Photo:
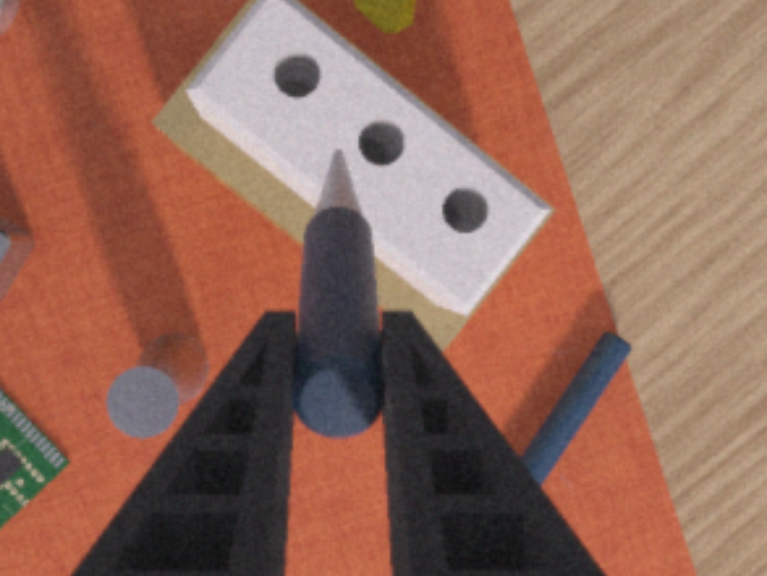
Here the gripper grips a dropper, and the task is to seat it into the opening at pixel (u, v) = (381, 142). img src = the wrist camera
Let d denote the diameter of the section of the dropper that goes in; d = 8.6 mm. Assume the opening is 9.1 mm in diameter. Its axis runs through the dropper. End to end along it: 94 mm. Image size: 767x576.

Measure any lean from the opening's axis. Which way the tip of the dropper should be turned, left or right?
It should be turned to the left.
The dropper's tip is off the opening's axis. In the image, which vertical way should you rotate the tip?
Down
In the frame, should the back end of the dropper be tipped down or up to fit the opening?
up
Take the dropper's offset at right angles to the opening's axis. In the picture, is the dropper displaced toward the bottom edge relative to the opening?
Yes
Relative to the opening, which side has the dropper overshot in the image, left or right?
Left
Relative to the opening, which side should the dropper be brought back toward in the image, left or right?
Right
